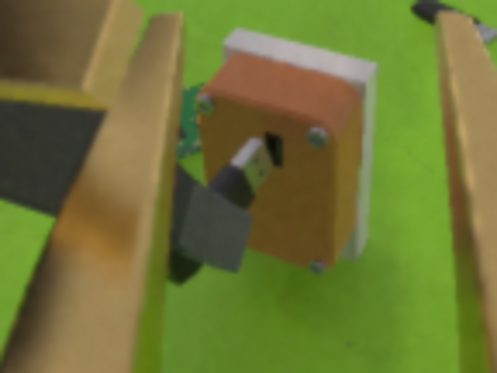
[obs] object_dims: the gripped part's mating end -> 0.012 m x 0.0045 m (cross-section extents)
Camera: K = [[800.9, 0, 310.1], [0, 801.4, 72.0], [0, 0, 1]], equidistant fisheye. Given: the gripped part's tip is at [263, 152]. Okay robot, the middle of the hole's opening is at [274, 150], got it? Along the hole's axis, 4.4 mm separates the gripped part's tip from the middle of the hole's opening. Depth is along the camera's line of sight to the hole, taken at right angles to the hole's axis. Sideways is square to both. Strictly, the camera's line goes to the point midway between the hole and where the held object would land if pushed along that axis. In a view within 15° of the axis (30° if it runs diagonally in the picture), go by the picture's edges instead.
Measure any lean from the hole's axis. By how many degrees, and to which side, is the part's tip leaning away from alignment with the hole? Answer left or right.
3 degrees, right
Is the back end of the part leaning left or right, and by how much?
Left, 3°
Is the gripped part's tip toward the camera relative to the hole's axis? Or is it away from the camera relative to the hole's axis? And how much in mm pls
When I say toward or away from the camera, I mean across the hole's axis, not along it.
toward, 1 mm
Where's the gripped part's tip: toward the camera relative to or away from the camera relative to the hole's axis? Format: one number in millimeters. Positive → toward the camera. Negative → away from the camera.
1
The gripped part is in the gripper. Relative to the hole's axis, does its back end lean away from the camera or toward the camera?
away
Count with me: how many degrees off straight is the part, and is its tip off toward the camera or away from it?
12 degrees, toward the camera.
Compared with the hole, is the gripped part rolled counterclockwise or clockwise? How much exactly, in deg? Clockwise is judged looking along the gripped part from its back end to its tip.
Can't tell exactly from this view: somewhere between 0 degrees and 32 degrees counterclockwise. A closer look or another angle would help.
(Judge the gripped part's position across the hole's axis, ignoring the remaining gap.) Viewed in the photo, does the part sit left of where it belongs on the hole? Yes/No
Yes
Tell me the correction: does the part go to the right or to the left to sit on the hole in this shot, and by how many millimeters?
To the right, 2 millimeters
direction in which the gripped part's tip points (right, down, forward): [0.52, -0.63, 0.57]
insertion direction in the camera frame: [0.41, -0.56, 0.73]
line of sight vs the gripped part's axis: 62 degrees
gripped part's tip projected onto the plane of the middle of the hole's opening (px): [269, 143]
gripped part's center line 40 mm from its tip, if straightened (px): [197, 244]
